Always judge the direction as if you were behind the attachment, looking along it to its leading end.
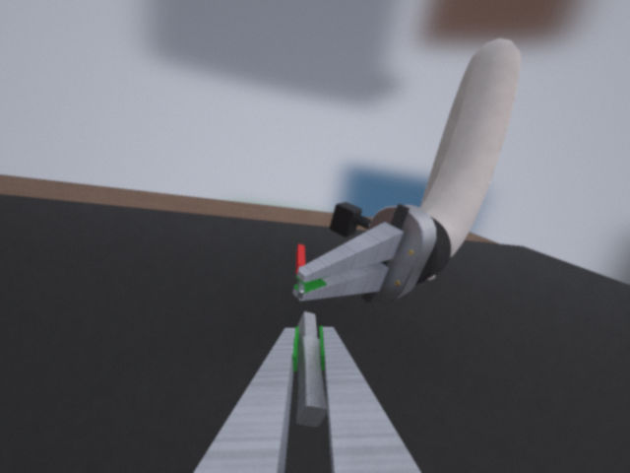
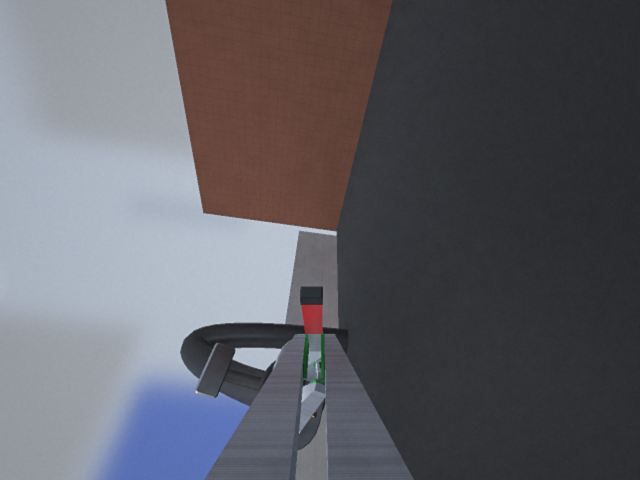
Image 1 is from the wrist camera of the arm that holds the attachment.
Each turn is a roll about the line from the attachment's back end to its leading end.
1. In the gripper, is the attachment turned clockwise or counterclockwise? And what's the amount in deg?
clockwise, 23°
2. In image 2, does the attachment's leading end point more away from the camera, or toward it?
toward
